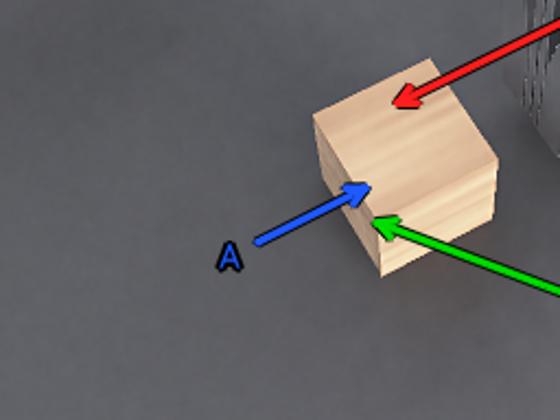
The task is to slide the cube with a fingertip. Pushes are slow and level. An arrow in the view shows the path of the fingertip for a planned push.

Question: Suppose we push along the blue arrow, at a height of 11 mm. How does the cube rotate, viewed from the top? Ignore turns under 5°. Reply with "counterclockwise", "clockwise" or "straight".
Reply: straight
